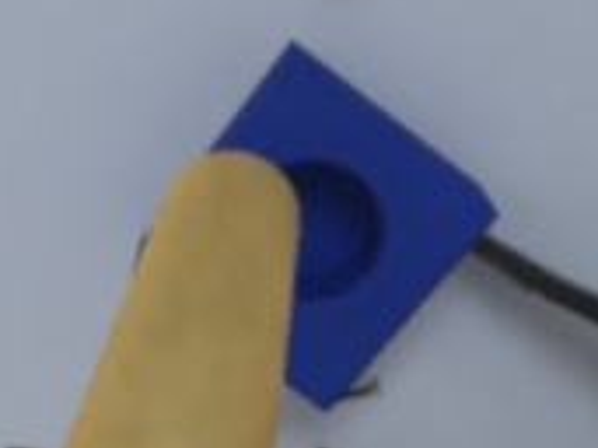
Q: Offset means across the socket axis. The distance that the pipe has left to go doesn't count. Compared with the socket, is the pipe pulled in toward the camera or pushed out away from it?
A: Pulled in
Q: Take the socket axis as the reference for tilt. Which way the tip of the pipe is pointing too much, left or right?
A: It points too much to the right.
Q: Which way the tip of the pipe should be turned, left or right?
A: It should be turned to the left.
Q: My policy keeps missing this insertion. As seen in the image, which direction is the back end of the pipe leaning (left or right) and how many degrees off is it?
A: Left, 4.3 degrees
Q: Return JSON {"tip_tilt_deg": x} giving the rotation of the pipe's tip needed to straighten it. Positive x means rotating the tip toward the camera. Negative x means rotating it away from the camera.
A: {"tip_tilt_deg": -3.1}
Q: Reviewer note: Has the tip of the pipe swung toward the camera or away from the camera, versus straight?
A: The tip has swung 3.1° toward the camera.
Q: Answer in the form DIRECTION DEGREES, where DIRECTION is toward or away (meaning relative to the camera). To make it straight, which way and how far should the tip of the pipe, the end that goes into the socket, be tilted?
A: away 3.1
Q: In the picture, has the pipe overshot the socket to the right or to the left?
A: It has overshot to the left.
